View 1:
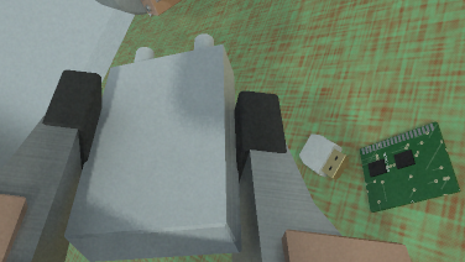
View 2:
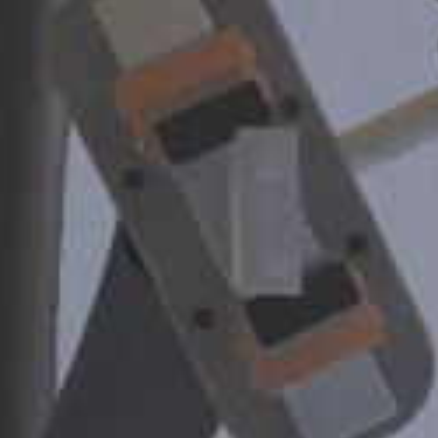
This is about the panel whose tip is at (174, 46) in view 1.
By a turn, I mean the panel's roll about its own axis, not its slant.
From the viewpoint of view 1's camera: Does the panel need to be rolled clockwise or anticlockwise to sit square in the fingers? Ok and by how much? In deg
clockwise, 24°
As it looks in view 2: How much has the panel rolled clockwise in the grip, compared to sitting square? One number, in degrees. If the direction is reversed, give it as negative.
24
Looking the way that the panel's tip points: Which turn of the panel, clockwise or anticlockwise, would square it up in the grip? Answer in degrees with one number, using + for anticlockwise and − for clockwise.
-24
